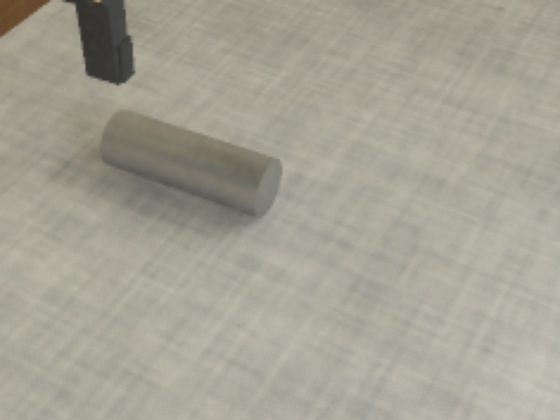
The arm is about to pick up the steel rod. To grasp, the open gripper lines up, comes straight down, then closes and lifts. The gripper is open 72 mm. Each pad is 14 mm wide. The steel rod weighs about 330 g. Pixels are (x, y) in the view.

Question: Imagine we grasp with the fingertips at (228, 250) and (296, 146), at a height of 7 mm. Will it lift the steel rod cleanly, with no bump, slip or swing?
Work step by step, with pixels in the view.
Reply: Way in: clear.
The fingers overlap it by 19 mm from their tips.
Width at the pads: 26 mm
Once gripped, the pads press on it head-on.
Weight: about 330 g
Center of mass: (190, 161), 36 mm horizontally from the middle of where it's gripped
The pads can hold that.
Answer: Yes
